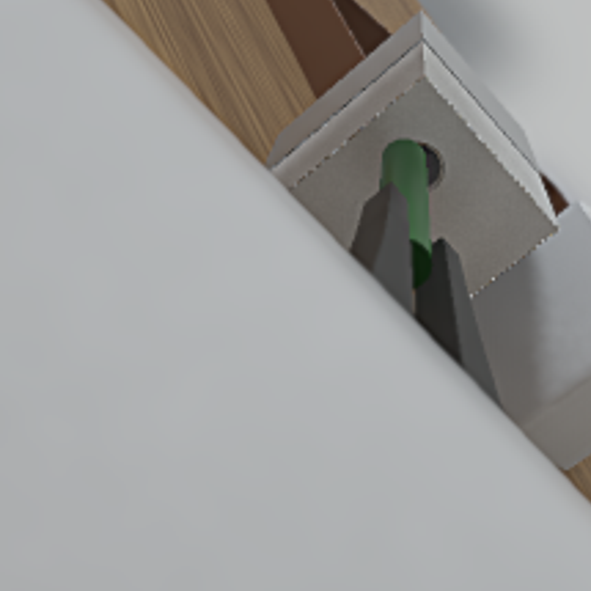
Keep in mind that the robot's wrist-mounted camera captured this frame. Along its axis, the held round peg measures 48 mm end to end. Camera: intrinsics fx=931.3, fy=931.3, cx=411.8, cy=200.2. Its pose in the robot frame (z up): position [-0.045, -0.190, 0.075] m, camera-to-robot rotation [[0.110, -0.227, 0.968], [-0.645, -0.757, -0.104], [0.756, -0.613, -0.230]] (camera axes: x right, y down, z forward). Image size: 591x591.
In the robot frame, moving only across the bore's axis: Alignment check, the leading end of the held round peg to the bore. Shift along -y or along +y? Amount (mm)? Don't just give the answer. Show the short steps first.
Move right ≈ 2.6 mm, along [0.11, -0.64, 0.76]
Move farther from the camera ≈ 2.8 mm, along [0.13, -0.74, -0.65]
y: 2.6 × -0.64 + 2.8 × -0.74 = -3.7 mm
Answer: 3.7 mm -y

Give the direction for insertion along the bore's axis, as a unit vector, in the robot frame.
[0.99, 0.17, 0.00]

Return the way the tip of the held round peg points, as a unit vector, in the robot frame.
[0.98, 0.17, 0.00]

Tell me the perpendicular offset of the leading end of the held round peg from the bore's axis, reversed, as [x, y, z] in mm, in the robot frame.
[0.6, -3.7, 0.2]

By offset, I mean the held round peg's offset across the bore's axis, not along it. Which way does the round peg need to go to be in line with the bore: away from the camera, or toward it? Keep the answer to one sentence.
It needs to go away from the camera.

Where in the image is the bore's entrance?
(417, 168)

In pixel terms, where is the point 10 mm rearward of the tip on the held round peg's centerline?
(403, 177)

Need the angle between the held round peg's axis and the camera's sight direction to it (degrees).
18

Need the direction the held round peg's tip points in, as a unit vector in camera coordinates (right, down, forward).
[0.00, -0.36, 0.93]

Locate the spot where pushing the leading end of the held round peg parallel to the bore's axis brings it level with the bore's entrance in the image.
(404, 155)

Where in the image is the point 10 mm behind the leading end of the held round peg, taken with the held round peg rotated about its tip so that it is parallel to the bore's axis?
(403, 176)
